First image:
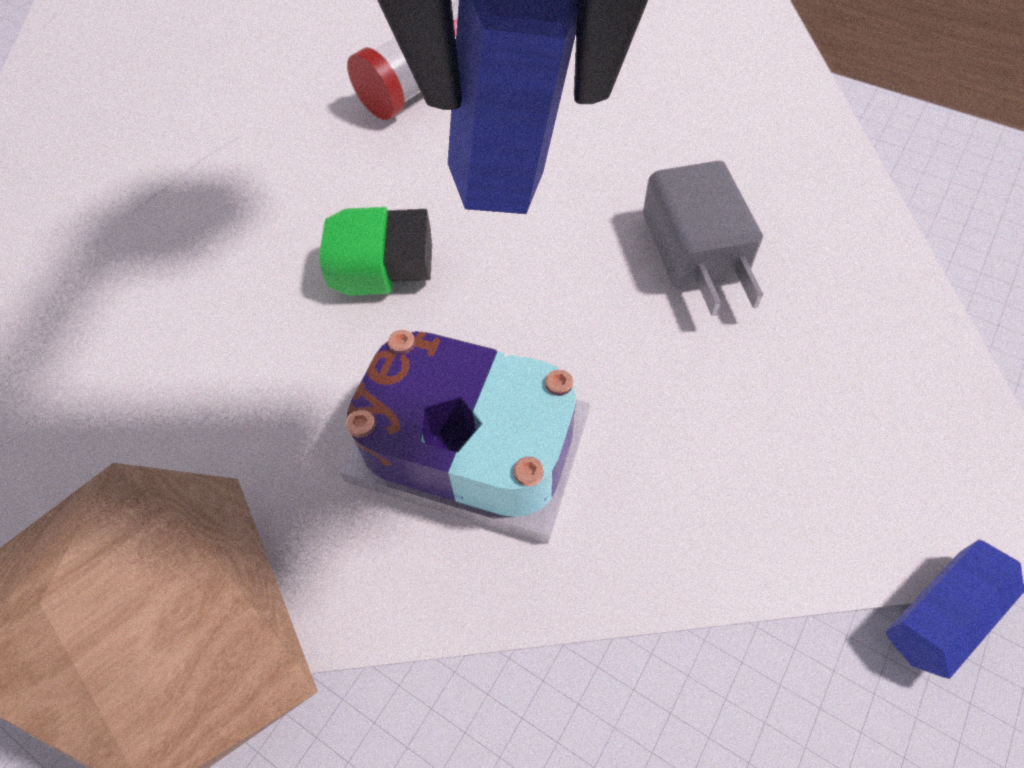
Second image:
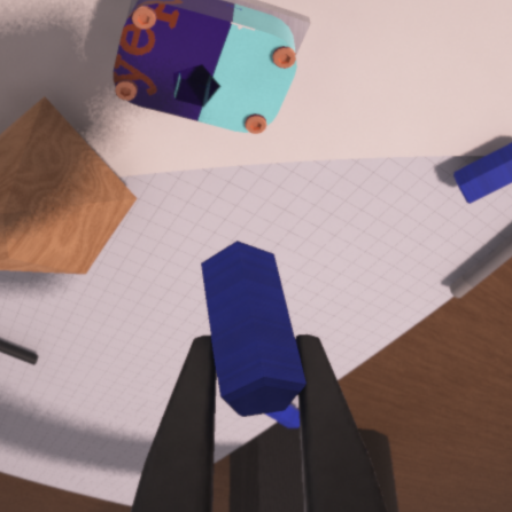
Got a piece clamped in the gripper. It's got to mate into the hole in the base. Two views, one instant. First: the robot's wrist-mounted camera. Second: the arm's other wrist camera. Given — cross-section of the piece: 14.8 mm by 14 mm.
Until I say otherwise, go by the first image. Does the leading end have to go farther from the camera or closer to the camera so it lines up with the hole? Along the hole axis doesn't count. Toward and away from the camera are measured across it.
farther
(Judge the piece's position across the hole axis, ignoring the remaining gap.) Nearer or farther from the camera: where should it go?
farther
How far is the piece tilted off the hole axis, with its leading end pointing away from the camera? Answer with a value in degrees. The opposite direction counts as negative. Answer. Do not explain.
5.8
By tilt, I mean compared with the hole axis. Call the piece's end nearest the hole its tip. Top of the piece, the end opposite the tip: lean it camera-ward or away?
Away
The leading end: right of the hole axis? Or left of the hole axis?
right
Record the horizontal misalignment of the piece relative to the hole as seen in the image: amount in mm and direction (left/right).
15.0 mm right
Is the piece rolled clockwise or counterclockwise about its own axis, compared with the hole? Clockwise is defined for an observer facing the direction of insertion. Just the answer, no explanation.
counterclockwise
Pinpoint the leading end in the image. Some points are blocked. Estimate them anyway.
(495, 184)
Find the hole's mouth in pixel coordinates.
(449, 423)
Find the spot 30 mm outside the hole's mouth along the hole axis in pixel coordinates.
(433, 353)
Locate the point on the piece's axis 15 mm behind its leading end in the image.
(507, 105)
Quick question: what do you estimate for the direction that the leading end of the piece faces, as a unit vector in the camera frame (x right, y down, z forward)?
[-0.13, 0.46, 0.88]
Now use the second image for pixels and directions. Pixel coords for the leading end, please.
(237, 262)
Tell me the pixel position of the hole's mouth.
(194, 86)
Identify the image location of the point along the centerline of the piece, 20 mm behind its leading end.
(253, 346)
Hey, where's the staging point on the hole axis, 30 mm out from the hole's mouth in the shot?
(184, 139)
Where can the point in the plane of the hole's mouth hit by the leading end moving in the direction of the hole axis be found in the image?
(243, 86)
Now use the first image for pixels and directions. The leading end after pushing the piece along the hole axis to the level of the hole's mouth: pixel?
(511, 423)
